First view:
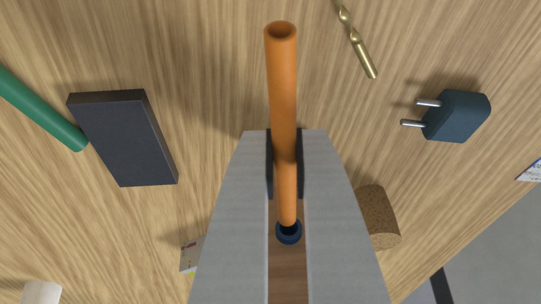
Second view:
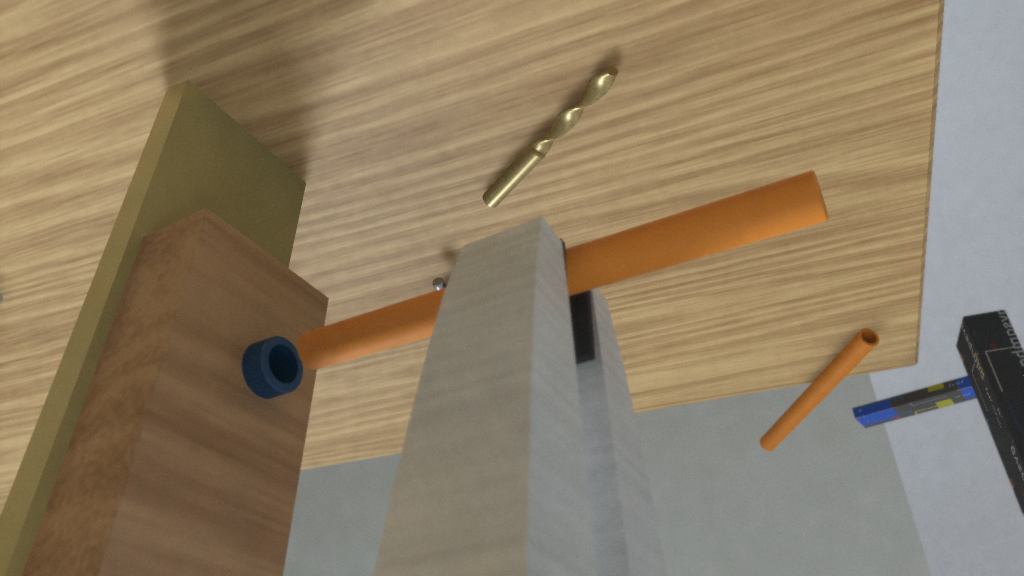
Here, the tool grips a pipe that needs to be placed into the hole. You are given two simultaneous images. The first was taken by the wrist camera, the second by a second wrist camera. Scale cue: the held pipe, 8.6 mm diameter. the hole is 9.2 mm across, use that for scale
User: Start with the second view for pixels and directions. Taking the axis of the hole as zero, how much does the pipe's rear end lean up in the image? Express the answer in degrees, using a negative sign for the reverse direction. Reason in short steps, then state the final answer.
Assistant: Tip at [311, 350]
50 mm back along its center line: [506, 291]
If it were straight, that would be at [507, 285]
The difference has a component of 4.7 px down in the image
At about 5.14 px/mm, that's 4.7 / 5.14 = 0.9 mm
Its rear end leans asin(0.9 / 50) = 1° that way, so its tip points up in the image
Answer: -1
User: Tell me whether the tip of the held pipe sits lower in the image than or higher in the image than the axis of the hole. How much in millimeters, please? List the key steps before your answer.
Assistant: Tip at [311, 350], hole at [283, 363]
Gap along the axis ≈ 8.5 mm
Pushed straight in, it lands at [282, 360]
Its miss has a component of 3.9 px up in the image
Scale that way ≈ 4.43 px/mm
Offset = 3.9 / 4.43 = 0.9 mm
Answer: Higher, 0.9 mm
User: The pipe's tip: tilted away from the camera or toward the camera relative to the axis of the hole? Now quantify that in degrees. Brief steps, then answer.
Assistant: If it were straight, the pipe would be seen about 51° from end-on
It's seen about 50° from end-on
Its rear end leans 51 - 50 = 1° toward the camera, so its tip points away from the camera
Answer: Away, 1°
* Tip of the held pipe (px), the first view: [287, 218]
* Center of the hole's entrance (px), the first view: [288, 227]
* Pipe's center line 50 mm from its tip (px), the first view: [284, 159]
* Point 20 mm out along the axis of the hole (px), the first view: [288, 207]
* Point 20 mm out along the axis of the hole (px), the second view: [353, 341]
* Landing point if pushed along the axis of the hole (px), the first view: [287, 226]
